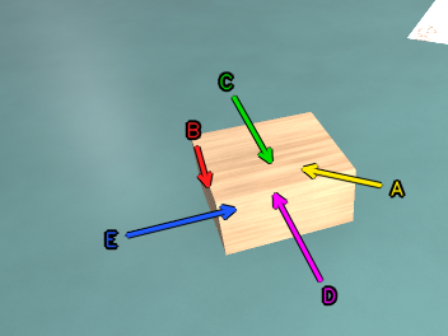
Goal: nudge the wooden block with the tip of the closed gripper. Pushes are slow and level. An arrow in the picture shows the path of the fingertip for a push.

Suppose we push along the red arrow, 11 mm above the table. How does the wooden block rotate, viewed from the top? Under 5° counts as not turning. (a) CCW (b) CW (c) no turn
a
